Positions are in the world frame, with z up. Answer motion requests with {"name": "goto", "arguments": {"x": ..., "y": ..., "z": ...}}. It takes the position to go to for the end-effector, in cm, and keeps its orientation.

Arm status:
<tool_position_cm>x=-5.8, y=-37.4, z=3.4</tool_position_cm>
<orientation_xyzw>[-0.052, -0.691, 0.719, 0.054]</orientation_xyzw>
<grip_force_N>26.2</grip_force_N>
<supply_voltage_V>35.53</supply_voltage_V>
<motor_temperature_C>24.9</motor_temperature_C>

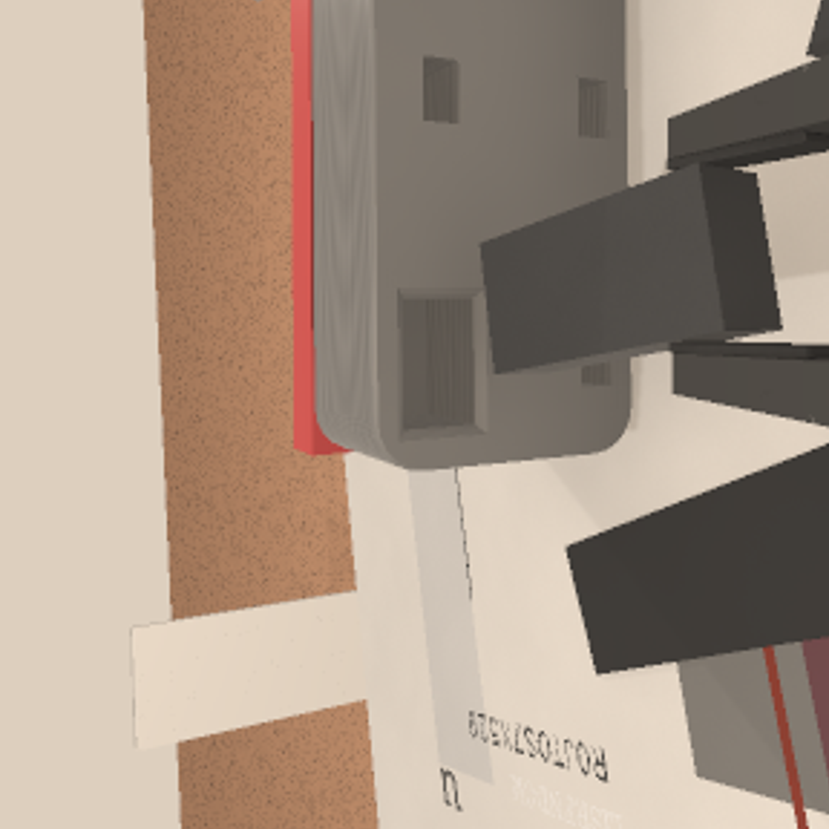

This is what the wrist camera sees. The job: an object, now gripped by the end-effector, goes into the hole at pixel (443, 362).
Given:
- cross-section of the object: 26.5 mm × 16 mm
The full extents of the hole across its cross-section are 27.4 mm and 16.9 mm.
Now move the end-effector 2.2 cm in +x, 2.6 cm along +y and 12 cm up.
{"name": "goto", "arguments": {"x": -3.6, "y": -34.8, "z": 15.4}}
